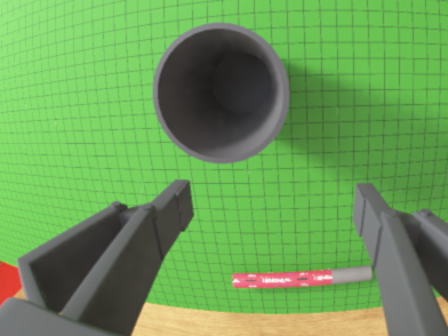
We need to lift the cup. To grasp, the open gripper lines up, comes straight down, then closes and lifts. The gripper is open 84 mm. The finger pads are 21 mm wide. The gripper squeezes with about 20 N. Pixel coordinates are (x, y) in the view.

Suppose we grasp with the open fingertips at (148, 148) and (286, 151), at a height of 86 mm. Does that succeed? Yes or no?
No
